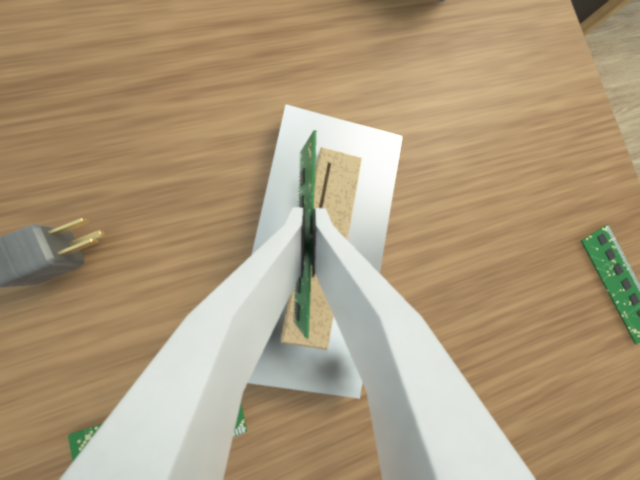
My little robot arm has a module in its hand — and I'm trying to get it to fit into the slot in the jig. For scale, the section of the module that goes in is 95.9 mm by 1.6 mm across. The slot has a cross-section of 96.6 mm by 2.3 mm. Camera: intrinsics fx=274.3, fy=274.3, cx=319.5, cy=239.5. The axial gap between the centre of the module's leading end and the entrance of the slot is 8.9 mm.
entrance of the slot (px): x=314, y=236
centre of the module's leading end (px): x=297, y=235
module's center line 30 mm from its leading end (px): x=310, y=232
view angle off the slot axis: 10.5 degrees
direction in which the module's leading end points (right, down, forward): [-0.28, 0.03, 0.96]
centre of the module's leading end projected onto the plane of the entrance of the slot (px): x=296, y=237

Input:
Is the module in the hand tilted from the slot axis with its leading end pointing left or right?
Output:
left

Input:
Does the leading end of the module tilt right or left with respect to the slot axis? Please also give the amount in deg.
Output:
left, 7.1 degrees

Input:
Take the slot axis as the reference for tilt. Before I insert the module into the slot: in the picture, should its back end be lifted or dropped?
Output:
Lifted

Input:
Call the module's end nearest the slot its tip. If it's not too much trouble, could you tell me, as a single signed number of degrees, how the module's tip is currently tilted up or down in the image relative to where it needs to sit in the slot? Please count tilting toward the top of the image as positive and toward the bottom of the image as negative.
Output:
+4.4°

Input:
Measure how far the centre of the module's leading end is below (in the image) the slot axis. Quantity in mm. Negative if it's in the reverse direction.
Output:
0.6

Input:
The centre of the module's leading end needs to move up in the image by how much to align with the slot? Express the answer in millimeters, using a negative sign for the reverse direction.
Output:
0.6

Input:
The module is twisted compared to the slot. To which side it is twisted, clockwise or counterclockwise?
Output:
Counterclockwise

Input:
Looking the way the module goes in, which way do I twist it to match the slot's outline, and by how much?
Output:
Clockwise, 9.9°
